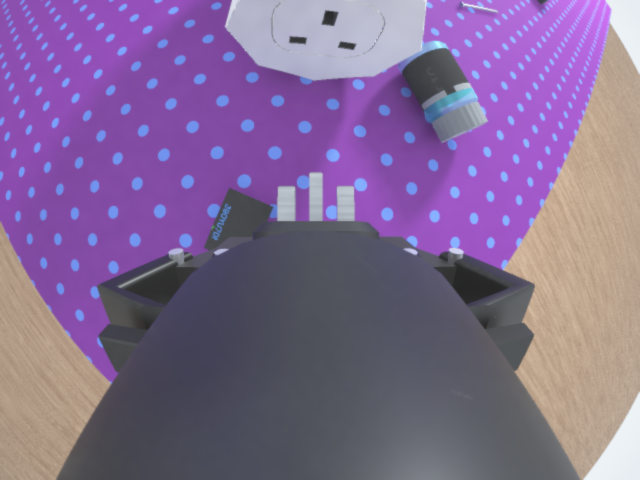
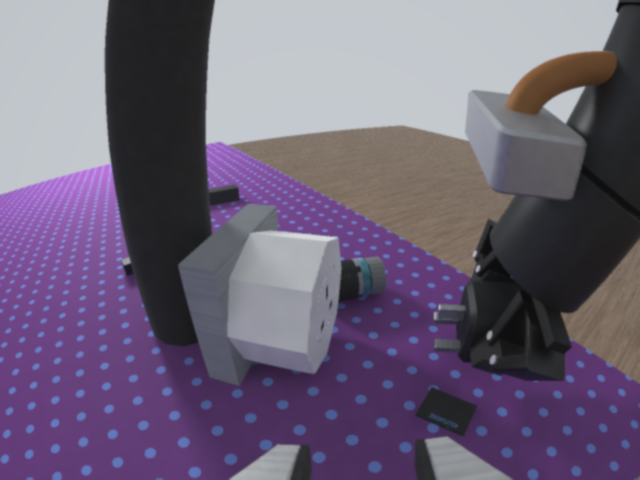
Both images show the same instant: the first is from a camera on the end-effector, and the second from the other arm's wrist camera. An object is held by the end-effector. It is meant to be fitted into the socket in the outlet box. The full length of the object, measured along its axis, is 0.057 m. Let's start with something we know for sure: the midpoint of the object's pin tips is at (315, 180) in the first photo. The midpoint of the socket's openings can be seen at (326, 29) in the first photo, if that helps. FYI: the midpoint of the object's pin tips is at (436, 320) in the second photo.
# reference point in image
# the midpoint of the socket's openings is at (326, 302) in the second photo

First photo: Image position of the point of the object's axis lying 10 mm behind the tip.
(315, 209)

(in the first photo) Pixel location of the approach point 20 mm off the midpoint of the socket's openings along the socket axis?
(325, 66)

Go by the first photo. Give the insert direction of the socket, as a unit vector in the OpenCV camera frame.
[0.03, -1.00, -0.02]

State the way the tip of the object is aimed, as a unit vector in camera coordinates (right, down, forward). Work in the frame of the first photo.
[0.00, -1.00, 0.03]

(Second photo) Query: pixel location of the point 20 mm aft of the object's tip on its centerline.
(469, 322)

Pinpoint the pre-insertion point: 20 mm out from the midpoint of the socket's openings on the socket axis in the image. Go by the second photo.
(359, 307)

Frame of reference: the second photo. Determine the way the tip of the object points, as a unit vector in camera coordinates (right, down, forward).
[-0.97, -0.05, 0.25]

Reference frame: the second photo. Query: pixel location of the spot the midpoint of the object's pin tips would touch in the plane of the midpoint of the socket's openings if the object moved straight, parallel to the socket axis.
(325, 306)

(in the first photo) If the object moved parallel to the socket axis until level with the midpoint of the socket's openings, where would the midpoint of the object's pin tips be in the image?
(320, 30)

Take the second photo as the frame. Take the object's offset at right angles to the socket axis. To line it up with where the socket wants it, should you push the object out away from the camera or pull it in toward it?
Push out

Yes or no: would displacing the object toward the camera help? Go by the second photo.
No

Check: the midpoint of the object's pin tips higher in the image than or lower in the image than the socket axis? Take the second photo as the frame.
Lower

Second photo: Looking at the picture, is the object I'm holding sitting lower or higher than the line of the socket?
lower

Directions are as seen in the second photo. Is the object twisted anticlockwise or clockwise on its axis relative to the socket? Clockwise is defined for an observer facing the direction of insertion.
Anticlockwise

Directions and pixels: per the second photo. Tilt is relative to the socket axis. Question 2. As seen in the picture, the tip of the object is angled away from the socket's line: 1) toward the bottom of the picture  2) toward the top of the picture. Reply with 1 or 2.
1
